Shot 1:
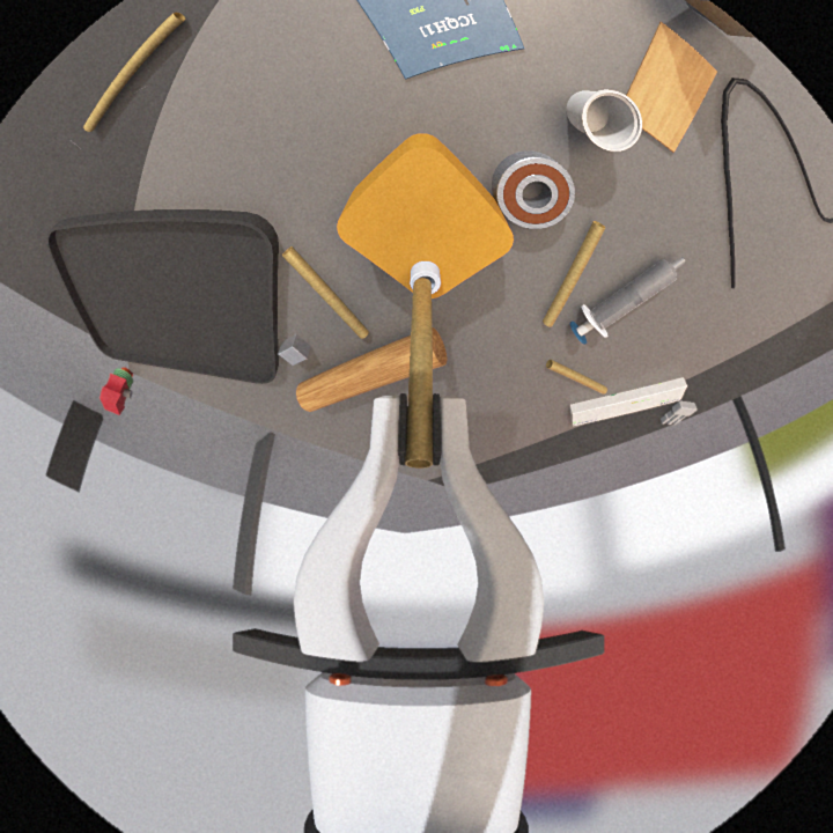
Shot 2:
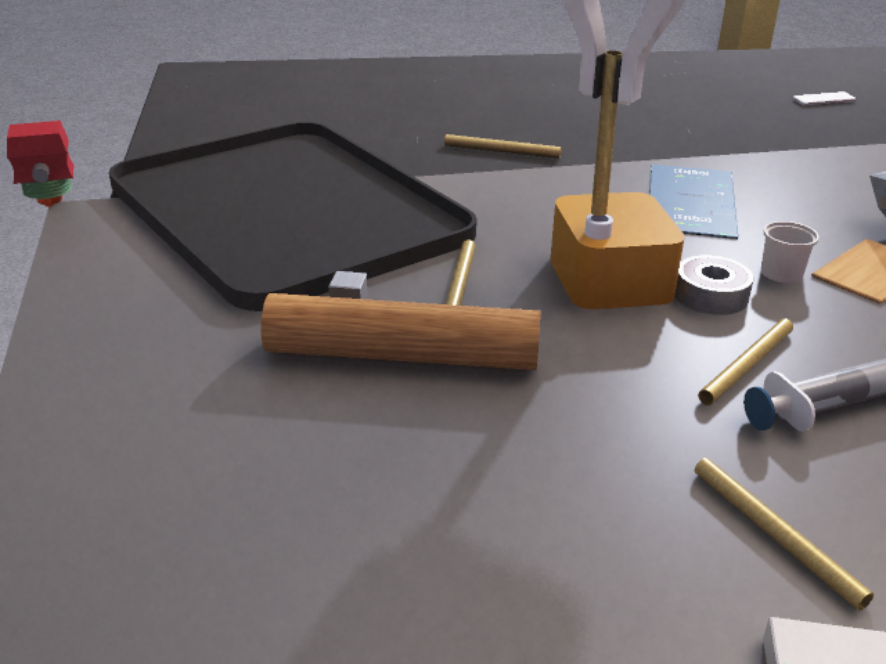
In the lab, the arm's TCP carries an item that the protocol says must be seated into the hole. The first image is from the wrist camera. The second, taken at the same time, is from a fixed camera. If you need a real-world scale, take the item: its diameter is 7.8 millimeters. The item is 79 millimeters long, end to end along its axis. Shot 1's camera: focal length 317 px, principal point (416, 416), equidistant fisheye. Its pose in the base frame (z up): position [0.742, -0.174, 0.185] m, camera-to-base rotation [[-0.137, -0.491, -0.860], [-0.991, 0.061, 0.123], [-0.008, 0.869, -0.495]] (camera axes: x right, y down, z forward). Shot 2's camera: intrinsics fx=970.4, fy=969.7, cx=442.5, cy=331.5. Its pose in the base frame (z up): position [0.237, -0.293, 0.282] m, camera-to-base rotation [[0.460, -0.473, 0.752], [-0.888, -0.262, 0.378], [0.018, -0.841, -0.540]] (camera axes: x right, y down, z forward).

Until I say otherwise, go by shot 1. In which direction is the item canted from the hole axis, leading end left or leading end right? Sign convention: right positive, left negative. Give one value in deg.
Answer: +0.9

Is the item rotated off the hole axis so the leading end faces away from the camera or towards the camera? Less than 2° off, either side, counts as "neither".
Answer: neither

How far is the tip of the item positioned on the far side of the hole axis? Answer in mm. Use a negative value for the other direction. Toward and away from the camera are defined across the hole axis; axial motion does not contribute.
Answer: -1.1

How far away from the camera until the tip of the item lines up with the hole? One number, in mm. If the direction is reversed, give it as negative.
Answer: +1.1
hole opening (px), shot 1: (425, 283)
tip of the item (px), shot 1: (422, 285)
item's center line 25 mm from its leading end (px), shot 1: (421, 325)
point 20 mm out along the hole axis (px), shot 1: (426, 313)
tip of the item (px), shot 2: (598, 212)
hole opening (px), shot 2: (599, 218)
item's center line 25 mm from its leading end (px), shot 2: (603, 165)
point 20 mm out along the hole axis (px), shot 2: (604, 180)
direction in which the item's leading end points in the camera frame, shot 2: [0.00, 0.84, 0.54]
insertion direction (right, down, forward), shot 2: [-0.02, 0.84, 0.54]
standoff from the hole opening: 2.3 mm
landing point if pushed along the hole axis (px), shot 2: (598, 216)
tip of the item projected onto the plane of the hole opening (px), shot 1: (422, 282)

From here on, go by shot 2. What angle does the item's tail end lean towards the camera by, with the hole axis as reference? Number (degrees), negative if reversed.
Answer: +0.3
